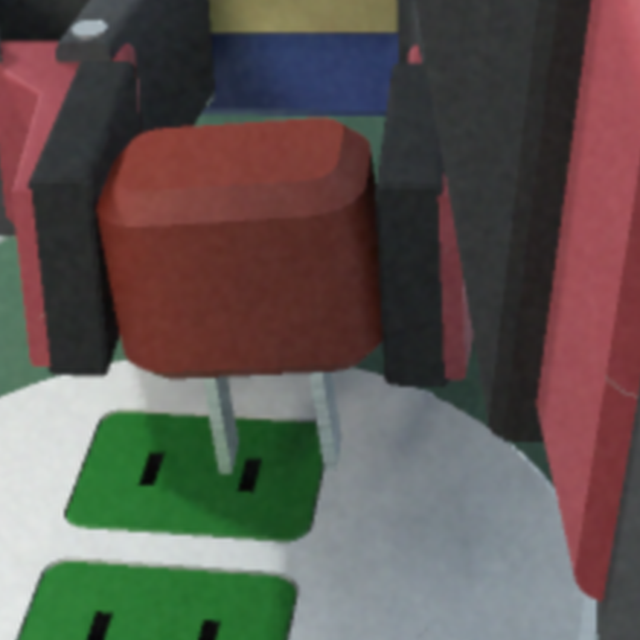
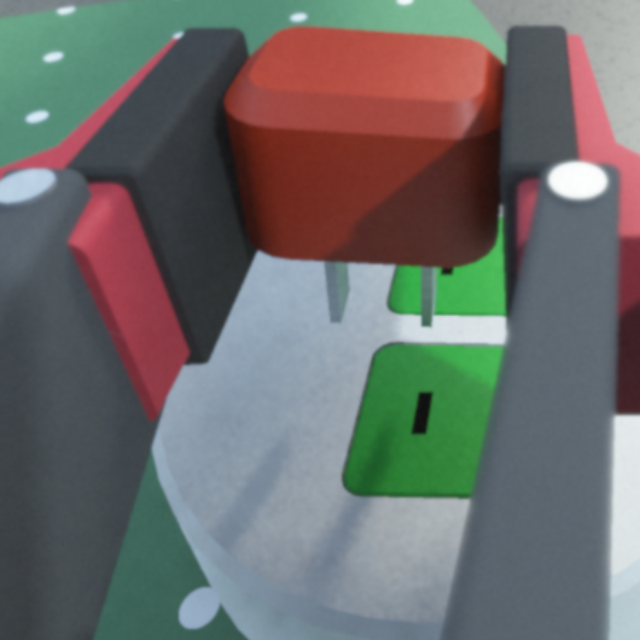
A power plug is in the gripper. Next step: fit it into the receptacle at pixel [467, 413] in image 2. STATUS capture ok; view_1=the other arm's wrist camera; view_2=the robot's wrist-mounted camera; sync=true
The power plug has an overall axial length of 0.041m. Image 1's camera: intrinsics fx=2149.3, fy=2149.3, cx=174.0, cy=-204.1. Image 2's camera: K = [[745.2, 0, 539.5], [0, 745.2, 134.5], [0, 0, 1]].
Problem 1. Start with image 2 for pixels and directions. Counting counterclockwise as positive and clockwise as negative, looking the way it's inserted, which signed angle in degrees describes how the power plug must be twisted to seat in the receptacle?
-2°
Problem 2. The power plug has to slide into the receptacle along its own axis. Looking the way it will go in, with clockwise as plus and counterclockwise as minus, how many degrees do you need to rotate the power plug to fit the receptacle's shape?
+2°
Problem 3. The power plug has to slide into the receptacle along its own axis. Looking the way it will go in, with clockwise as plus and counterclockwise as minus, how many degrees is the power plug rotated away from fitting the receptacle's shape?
-2°
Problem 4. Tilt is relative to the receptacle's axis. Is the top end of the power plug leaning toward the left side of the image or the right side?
Right side
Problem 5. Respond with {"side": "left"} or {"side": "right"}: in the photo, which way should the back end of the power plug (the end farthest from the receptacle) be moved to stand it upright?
{"side": "left"}
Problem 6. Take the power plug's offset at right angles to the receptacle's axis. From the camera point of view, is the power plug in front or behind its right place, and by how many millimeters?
Behind, 12.5 mm
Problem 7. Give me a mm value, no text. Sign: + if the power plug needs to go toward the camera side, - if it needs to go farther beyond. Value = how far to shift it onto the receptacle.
12.5
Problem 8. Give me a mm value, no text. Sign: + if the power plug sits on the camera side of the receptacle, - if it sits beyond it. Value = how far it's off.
-12.5
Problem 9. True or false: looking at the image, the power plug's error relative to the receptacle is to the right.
False
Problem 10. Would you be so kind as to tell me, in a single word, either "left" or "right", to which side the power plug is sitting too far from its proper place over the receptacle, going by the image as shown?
left
